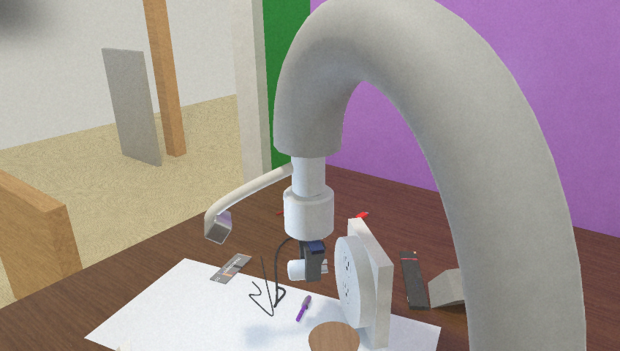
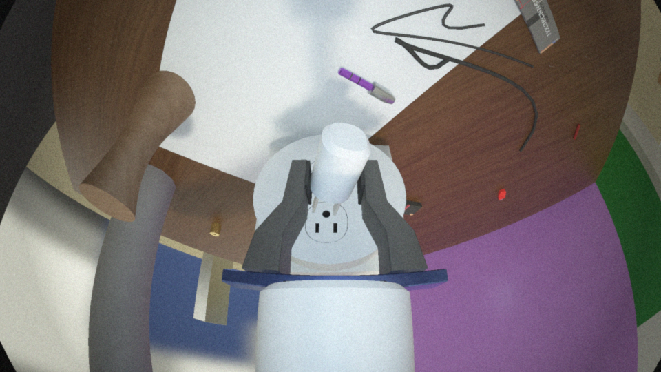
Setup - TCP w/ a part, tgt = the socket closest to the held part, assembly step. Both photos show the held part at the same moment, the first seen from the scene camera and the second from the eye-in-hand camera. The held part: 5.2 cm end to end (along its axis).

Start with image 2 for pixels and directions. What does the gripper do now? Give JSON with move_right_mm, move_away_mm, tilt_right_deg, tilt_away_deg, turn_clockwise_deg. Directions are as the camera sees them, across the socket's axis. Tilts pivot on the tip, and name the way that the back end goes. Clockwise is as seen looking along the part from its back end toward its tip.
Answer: {"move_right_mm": 0.6, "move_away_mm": 0.5, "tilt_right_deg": -15, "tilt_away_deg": -6, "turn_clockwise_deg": -1}
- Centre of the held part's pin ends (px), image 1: [327, 267]
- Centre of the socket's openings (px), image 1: [347, 264]
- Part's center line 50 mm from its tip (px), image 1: [290, 270]
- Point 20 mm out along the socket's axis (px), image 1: [332, 266]
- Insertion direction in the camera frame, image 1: [0.98, -0.10, 0.19]
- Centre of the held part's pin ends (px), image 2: [323, 203]
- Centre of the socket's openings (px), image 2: [326, 221]
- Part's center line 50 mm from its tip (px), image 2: [347, 139]
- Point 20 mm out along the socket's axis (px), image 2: [325, 207]
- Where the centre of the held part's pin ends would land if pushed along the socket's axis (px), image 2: [325, 222]
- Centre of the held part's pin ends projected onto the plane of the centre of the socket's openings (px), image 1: [347, 264]
